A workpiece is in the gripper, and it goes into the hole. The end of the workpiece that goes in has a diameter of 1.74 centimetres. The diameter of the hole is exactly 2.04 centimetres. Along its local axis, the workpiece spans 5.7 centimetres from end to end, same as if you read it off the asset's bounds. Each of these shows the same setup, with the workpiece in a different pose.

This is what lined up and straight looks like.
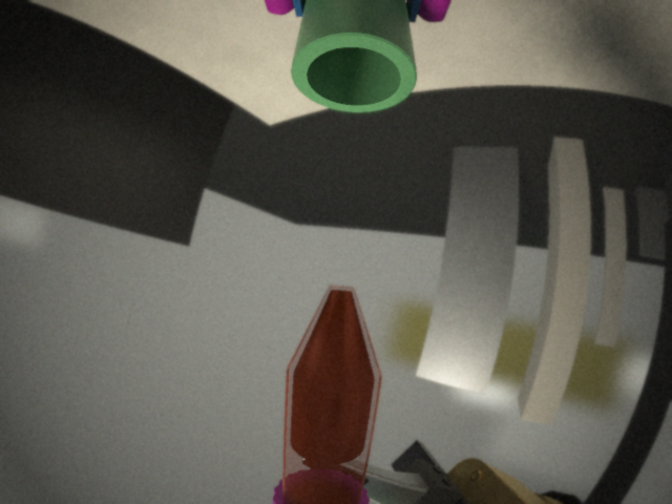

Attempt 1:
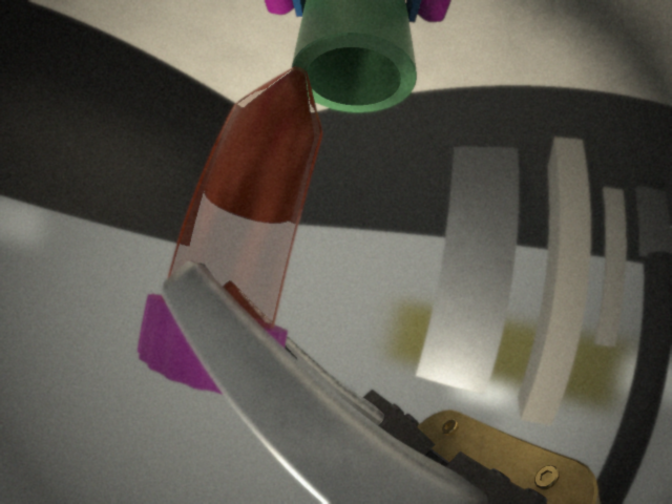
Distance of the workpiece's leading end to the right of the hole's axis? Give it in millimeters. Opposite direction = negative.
-12.0

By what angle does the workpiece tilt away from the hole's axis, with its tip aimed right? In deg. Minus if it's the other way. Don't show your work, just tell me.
8

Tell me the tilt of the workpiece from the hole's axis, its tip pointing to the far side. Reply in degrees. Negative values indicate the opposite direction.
9
